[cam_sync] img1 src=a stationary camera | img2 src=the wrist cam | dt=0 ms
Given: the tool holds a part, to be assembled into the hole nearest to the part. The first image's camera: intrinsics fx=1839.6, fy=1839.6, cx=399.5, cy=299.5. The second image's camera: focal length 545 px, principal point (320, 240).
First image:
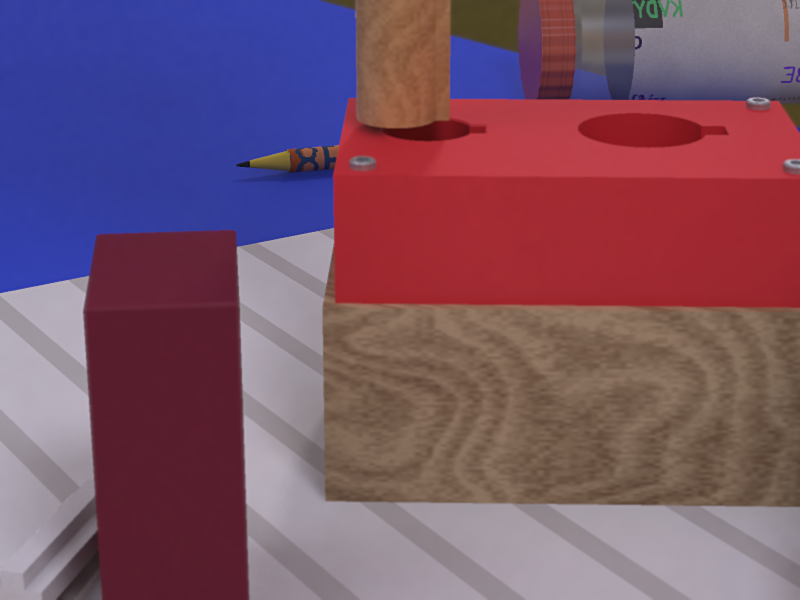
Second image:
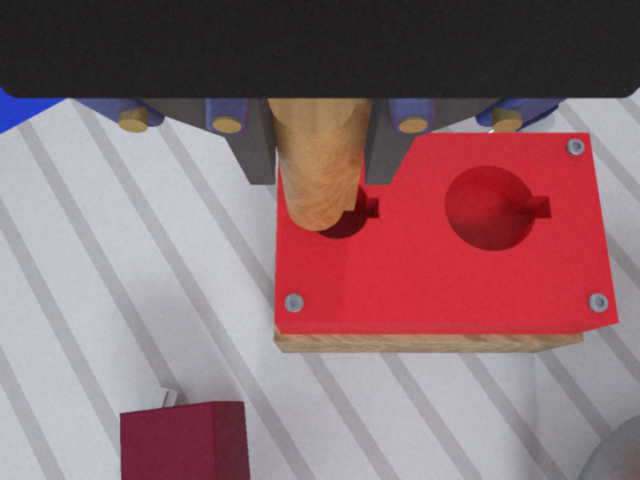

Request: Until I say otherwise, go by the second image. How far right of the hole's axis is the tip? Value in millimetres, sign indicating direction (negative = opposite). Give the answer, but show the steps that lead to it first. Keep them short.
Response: Tip at (315, 203), hole at (337, 207)
Gap along the axis ≈ 2.2 mm
Pushed straight in, it lands at (315, 205)
Its miss has a component of 21.7 px left
Scale that way ≈ 3.36 px/mm
Offset = 21.7 / 3.36 = 6.5 mm
Answer: -6.5
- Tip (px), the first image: (396, 117)
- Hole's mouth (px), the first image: (427, 128)
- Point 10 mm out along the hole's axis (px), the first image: (427, 82)
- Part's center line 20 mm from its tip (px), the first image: (396, 24)
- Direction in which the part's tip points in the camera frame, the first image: [0.00, 0.94, 0.35]
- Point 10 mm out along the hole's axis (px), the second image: (338, 195)
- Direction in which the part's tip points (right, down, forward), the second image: [0.00, 0.29, 0.96]
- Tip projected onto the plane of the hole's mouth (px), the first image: (396, 127)
